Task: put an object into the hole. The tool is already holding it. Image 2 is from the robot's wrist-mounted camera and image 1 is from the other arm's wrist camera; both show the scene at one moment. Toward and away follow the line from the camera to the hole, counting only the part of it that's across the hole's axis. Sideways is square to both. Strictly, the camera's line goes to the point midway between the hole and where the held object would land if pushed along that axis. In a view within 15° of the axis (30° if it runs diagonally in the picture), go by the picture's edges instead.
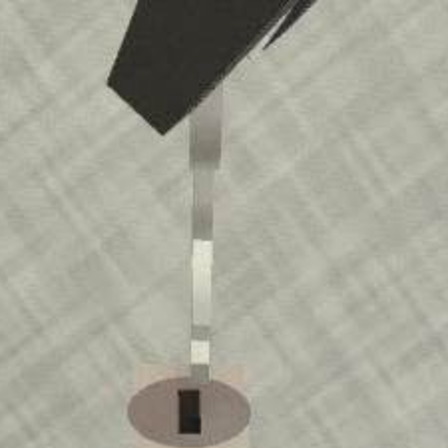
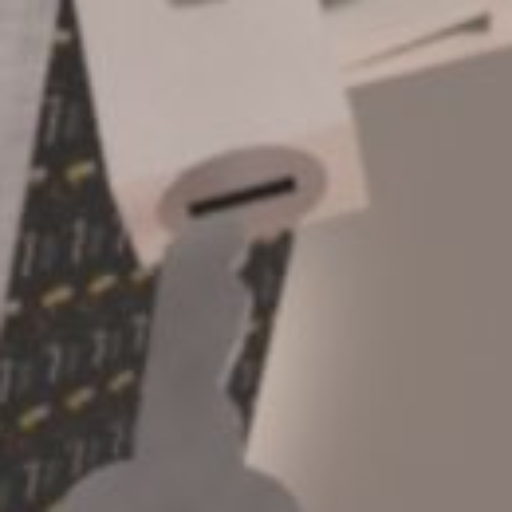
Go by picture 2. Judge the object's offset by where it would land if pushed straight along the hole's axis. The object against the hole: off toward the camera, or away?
toward the camera
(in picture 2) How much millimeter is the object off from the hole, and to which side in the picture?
2 mm to the left
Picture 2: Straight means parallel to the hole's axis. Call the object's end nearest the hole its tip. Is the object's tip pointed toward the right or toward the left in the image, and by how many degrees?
Toward the right, 16°
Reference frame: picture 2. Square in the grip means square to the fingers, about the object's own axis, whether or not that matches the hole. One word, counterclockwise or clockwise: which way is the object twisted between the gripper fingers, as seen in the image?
counterclockwise
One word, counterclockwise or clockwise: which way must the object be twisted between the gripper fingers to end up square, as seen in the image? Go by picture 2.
clockwise
